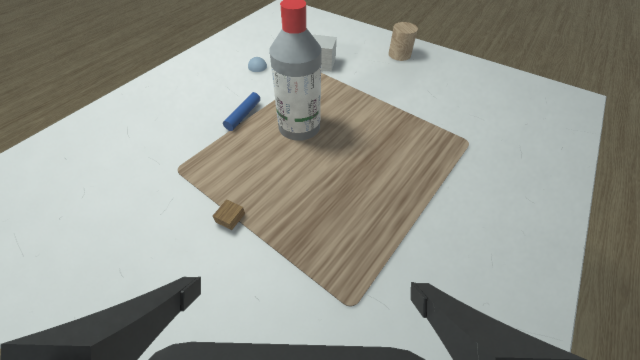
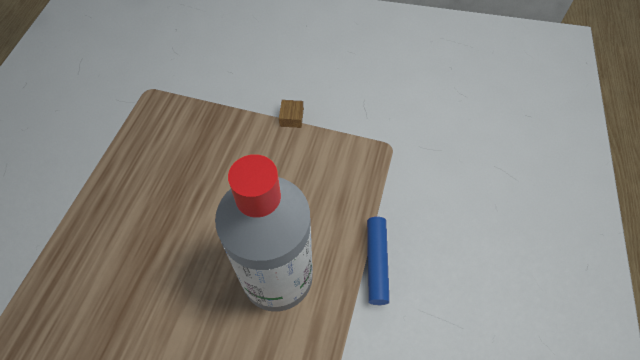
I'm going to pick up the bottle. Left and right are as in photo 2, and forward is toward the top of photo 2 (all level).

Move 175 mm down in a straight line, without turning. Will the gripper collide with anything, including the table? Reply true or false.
true
